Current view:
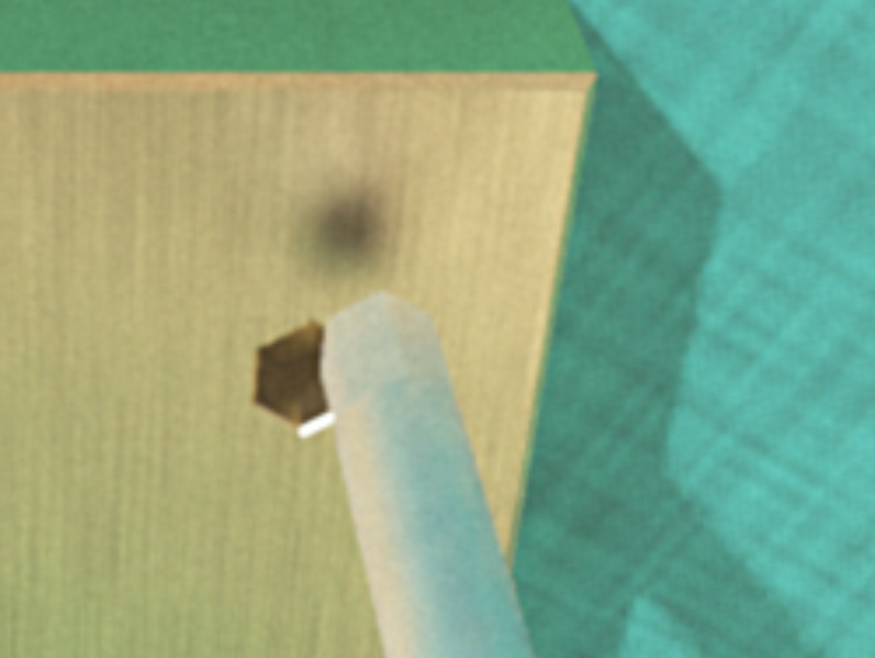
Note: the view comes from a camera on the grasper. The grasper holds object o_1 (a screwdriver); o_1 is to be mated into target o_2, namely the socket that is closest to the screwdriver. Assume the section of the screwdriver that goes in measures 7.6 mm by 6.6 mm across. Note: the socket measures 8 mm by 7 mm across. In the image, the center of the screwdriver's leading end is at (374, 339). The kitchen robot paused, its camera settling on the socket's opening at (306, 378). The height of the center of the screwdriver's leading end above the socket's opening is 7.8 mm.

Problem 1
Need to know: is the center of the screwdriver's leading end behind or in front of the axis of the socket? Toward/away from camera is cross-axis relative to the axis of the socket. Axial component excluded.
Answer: in front

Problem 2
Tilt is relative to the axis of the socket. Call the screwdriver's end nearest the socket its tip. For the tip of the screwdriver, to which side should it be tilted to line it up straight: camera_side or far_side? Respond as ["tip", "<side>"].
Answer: ["tip", "far_side"]
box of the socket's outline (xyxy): [254, 326, 360, 428]
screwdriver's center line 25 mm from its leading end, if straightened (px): (421, 555)
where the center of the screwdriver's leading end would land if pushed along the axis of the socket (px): (362, 282)
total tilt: 6 deg
